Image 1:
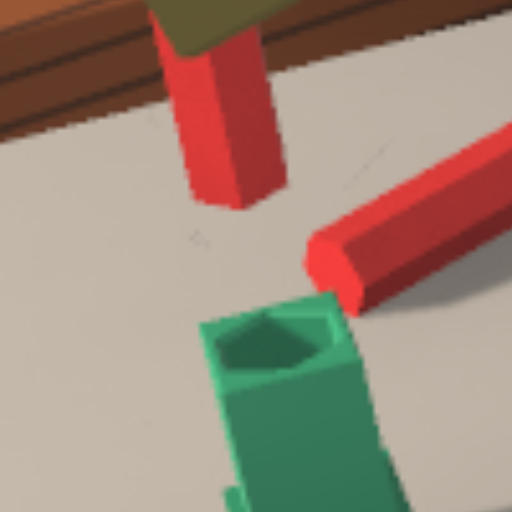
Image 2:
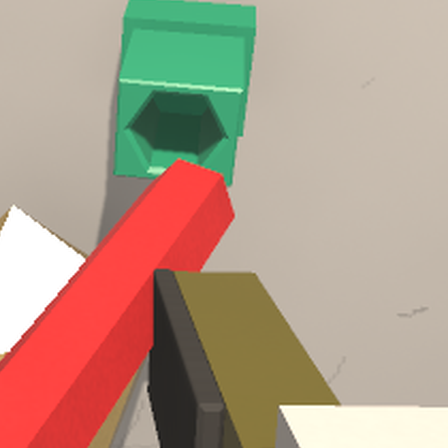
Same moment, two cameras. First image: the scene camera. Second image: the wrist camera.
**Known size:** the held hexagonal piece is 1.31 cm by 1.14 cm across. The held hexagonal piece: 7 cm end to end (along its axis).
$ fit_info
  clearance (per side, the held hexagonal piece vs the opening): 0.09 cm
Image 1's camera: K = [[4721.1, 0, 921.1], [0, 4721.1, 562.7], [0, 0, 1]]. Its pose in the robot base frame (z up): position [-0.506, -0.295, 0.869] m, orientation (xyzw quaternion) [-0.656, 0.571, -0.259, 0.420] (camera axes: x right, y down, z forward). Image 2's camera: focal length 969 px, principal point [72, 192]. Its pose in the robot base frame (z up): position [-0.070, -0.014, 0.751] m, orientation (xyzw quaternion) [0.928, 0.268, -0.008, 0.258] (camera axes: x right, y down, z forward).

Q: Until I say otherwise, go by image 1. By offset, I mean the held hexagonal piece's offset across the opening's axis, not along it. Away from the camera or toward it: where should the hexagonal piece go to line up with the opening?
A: Toward it
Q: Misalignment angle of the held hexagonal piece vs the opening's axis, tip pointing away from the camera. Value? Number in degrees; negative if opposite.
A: 16
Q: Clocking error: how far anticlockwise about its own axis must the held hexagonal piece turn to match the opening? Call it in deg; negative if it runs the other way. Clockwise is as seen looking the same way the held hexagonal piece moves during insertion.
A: 7
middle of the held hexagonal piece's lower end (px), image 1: [238, 175]
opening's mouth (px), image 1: [278, 339]
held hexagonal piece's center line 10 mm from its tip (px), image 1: [224, 111]
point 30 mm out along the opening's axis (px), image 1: [224, 117]
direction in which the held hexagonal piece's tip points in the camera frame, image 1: [0.06, 0.68, 0.73]
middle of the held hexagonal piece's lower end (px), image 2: [191, 200]
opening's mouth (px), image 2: [176, 134]
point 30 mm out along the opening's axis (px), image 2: [162, 229]
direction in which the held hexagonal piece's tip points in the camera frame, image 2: [0.42, -0.43, 0.80]
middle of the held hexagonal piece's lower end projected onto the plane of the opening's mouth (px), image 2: [197, 137]
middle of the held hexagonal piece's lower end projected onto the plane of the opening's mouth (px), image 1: [275, 326]
